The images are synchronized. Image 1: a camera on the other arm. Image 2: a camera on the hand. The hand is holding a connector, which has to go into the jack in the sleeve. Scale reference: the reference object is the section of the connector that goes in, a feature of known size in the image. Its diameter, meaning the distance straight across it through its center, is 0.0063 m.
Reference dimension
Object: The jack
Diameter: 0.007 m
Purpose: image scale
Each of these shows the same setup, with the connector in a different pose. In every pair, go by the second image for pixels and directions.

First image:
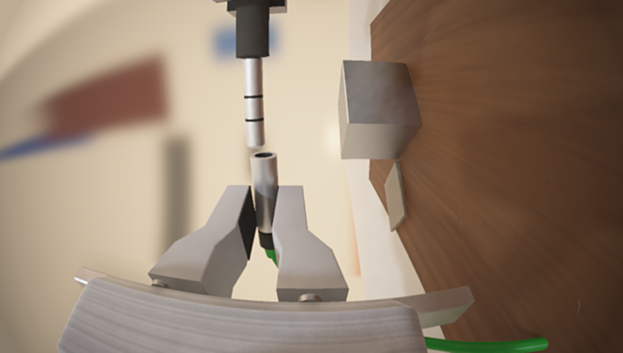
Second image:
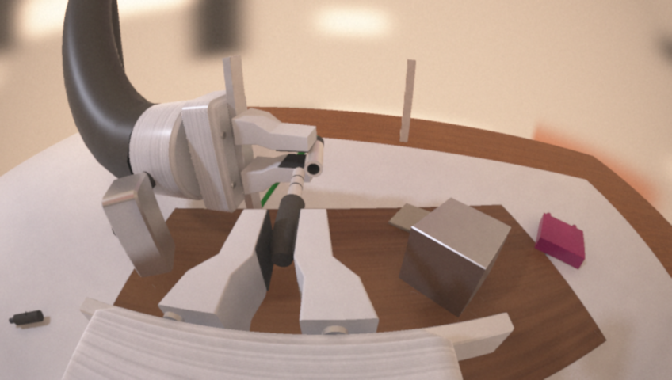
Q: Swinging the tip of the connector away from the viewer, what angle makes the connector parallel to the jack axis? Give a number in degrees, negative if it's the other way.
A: 0.0

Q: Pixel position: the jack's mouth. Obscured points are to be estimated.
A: x=313, y=169

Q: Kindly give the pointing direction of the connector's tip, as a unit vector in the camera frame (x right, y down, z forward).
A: [-0.01, -0.52, 0.85]

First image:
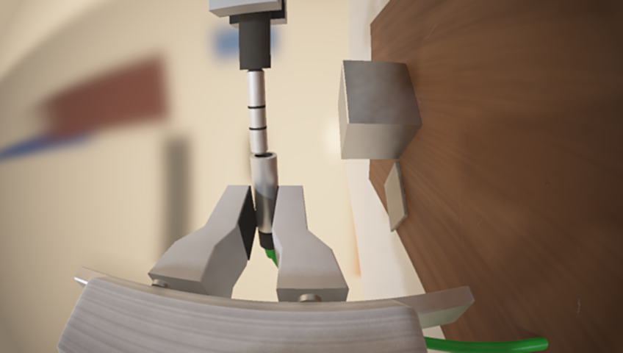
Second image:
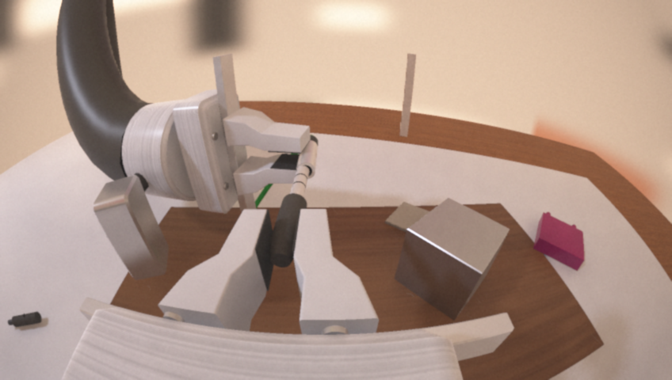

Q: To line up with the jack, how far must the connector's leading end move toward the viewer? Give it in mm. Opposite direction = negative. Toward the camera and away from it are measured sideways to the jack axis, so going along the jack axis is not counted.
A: -1

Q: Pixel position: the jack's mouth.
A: x=305, y=171

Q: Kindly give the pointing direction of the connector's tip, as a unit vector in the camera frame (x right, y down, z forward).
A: [0.03, -0.54, 0.84]
